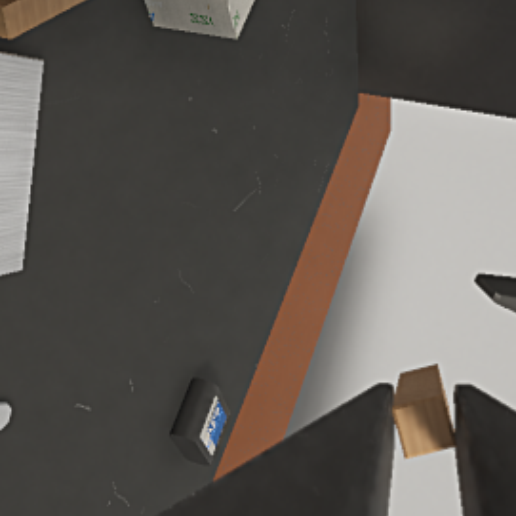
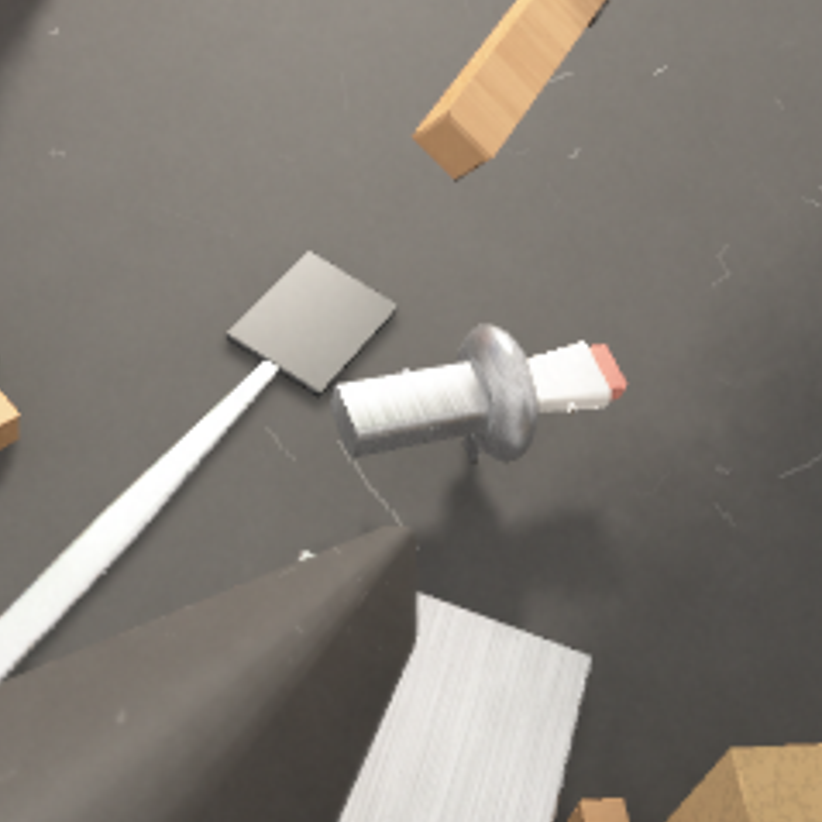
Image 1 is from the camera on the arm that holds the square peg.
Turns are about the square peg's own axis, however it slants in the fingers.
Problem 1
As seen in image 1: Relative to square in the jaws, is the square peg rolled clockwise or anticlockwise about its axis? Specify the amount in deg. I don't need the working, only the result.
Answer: 14° anticlockwise
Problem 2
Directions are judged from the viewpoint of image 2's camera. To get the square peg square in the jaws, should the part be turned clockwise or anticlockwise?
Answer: anticlockwise
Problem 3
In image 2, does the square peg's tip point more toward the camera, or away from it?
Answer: toward
